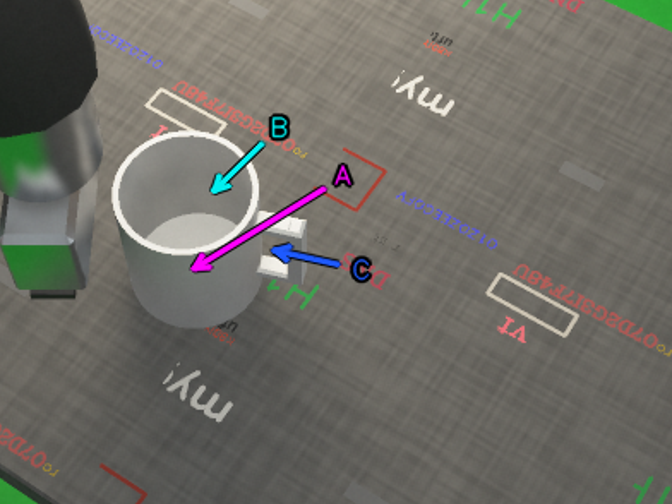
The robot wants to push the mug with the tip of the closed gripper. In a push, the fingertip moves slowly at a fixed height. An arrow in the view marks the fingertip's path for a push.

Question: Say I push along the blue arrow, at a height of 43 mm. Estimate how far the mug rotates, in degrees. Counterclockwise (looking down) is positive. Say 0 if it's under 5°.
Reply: 0
